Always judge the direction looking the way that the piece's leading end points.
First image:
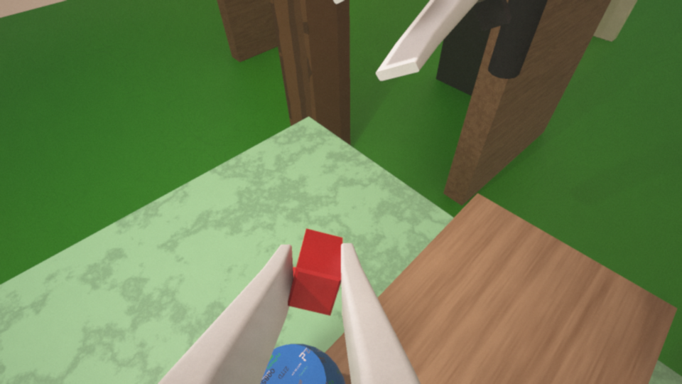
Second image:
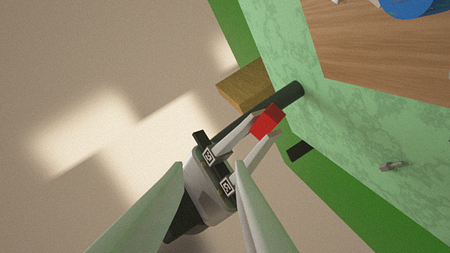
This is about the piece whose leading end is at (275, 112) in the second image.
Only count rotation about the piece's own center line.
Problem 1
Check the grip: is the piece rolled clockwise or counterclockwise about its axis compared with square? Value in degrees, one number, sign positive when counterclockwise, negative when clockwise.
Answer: -17
